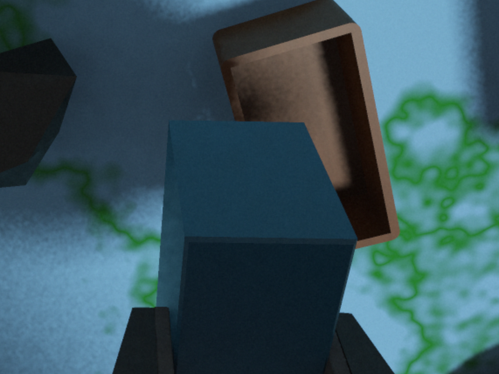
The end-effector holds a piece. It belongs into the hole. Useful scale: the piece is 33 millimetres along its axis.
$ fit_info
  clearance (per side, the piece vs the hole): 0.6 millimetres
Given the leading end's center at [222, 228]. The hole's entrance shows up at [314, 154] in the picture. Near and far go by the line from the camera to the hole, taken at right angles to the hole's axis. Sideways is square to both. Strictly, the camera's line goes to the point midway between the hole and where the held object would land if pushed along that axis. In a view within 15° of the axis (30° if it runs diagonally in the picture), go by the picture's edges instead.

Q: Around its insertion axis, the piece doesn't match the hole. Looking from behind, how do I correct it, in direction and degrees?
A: Counter-clockwise by 20°

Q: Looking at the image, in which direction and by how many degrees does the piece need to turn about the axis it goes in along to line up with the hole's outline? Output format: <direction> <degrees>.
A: counterclockwise 20

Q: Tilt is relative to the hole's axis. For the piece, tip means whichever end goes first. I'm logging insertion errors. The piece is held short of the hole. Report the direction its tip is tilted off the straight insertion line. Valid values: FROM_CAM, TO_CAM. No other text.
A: TO_CAM

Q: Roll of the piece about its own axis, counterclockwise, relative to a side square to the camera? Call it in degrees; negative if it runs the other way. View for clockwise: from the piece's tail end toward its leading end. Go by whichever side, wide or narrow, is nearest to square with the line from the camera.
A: -15

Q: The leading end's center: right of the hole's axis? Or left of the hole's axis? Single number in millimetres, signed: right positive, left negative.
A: -21.3

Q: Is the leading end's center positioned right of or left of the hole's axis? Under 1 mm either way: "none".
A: Left

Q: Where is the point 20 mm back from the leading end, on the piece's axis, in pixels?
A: [238, 303]

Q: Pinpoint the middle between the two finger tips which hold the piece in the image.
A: [239, 320]

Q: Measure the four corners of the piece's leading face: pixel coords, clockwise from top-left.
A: [171, 121], [299, 123], [265, 318], [157, 317]

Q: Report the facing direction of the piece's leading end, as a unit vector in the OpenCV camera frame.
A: [0.00, -0.53, 0.85]

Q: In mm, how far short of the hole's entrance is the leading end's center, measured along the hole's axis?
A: 23.1 mm

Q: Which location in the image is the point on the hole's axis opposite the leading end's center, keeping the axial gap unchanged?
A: [340, 208]

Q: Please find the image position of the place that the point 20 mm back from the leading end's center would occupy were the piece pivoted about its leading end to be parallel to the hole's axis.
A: [233, 292]

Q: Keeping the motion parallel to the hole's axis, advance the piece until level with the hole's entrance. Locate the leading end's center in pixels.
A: [212, 173]
